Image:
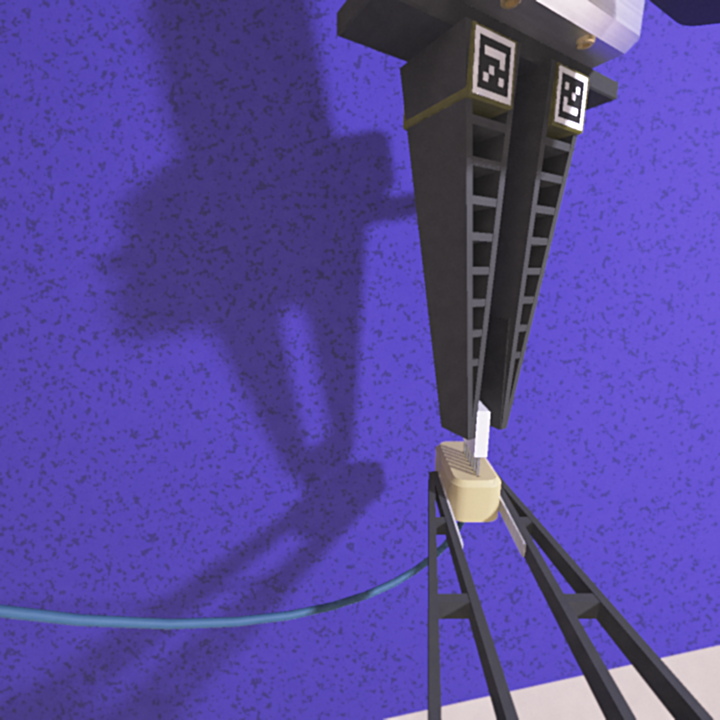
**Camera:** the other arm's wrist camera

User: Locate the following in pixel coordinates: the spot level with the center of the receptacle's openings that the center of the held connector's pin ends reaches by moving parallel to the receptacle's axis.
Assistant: [470, 463]
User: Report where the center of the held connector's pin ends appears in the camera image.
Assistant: [470, 463]
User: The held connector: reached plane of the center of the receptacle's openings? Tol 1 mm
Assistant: Yes
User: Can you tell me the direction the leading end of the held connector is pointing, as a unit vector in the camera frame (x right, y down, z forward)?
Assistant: [0.00, 0.98, 0.21]
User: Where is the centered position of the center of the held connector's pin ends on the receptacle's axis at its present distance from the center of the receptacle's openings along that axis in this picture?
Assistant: [470, 463]
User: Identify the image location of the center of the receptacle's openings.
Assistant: [470, 464]
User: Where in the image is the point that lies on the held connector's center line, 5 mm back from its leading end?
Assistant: [471, 452]
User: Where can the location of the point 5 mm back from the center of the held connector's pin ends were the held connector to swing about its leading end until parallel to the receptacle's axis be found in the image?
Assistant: [471, 452]
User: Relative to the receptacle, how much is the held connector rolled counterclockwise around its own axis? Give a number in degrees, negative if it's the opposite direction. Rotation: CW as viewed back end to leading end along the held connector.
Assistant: 0
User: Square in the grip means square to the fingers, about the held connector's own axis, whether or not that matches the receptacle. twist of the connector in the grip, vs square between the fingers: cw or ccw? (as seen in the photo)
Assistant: cw
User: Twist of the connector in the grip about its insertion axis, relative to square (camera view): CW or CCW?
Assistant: CW
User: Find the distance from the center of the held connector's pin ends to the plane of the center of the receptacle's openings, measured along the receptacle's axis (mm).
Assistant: 0.2 mm
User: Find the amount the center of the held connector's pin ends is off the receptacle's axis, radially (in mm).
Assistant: 0.2 mm
